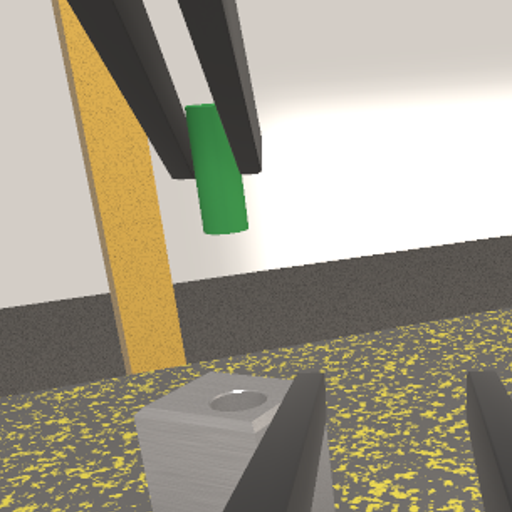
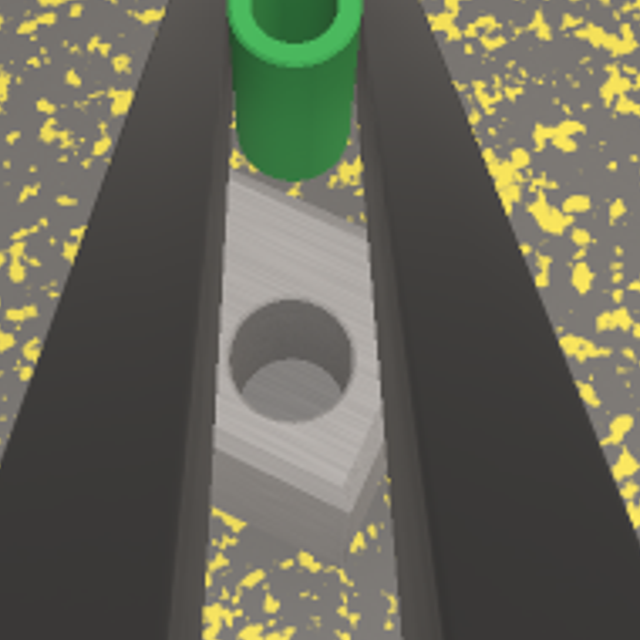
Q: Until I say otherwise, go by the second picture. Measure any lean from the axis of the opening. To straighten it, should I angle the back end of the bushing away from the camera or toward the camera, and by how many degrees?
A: Away from the camera, 2 degrees
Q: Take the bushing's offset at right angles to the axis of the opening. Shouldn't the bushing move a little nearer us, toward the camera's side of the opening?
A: Yes
